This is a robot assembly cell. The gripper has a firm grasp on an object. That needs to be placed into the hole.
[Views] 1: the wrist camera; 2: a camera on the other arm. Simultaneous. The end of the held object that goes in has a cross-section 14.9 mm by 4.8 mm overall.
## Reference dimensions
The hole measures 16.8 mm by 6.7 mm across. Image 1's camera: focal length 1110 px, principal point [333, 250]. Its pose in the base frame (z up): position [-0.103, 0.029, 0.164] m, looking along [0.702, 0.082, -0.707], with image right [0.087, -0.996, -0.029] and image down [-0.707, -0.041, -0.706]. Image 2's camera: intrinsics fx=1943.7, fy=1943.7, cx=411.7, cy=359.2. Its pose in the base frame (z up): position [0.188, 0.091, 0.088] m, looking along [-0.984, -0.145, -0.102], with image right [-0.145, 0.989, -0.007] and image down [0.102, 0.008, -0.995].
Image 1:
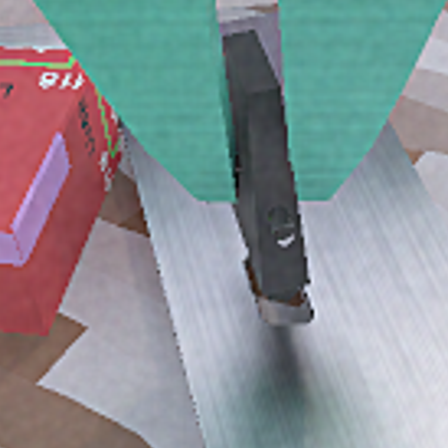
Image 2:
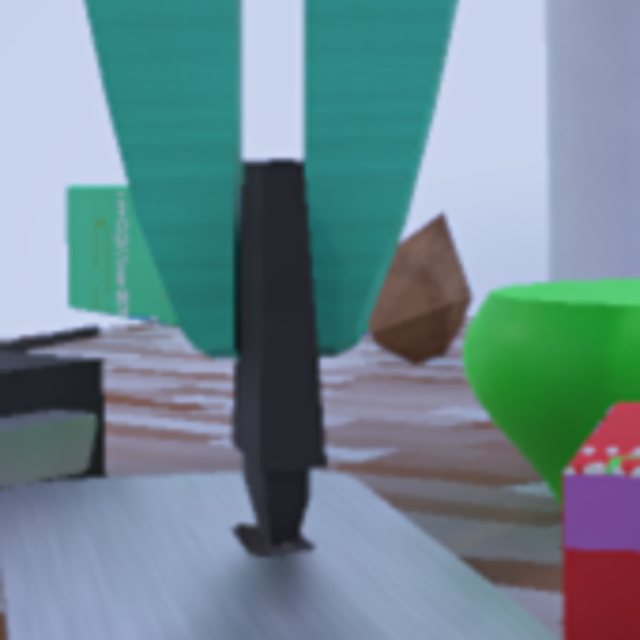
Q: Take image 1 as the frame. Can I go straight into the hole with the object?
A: Yes. It's lined up and straight, so guide it straight in.
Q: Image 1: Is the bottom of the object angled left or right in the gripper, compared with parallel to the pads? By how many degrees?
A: Right, 1.4 degrees
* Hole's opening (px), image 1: [276, 283]
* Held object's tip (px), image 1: [272, 282]
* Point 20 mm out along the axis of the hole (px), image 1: [265, 175]
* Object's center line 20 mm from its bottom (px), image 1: [261, 173]
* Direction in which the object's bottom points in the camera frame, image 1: [0.03, 0.71, 0.70]
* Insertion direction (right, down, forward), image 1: [0.03, 0.71, 0.71]
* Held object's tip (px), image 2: [278, 537]
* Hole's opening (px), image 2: [273, 538]
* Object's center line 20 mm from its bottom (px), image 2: [275, 336]
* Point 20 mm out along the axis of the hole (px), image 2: [270, 338]
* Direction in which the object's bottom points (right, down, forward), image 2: [0.01, 0.99, 0.11]
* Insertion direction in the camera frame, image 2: [0.01, 0.99, 0.10]
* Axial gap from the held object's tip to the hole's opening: 0.2 mm
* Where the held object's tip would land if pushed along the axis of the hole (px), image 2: [278, 538]
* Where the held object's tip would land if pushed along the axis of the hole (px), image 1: [272, 283]
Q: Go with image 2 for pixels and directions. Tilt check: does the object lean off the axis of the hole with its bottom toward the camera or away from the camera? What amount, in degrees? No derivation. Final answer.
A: Away, 0.2 degrees
